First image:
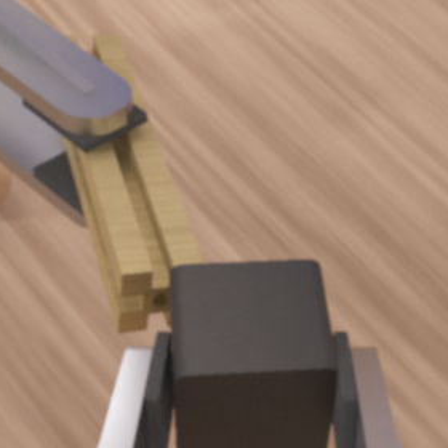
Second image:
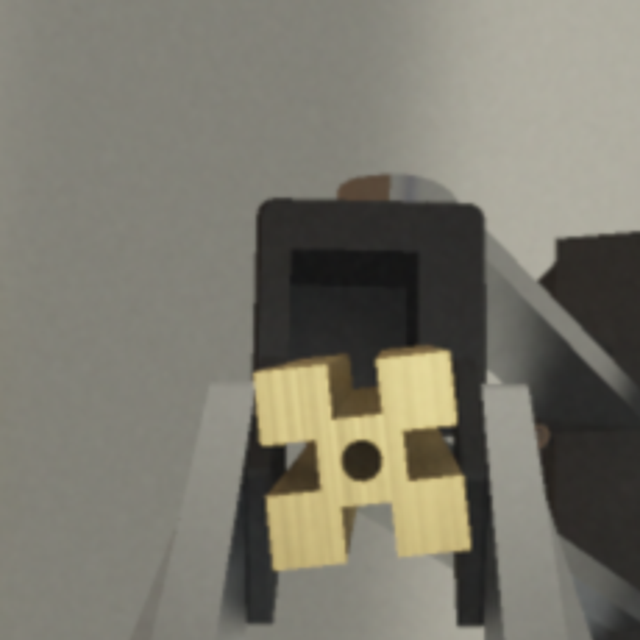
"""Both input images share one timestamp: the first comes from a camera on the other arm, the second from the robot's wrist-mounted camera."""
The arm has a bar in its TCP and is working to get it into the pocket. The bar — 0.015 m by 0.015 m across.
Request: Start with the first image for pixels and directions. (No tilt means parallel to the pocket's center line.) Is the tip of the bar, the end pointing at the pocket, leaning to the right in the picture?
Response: Yes
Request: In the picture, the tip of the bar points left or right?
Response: right
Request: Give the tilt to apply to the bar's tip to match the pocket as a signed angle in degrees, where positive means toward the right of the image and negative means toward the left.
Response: -12°
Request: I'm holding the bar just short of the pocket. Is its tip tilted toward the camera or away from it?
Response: Toward the camera.
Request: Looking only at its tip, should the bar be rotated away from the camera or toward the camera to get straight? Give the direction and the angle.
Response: Away from the camera, 4°
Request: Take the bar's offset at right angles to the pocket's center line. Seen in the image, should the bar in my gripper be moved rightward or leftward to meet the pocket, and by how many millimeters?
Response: Rightward, 13.0 mm
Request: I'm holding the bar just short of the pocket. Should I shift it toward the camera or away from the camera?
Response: I should shift it away from the camera.
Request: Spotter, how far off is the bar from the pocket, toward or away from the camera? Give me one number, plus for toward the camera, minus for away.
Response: +2.6 mm
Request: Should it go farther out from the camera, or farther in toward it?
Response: Farther out from the camera, 2.6 mm.
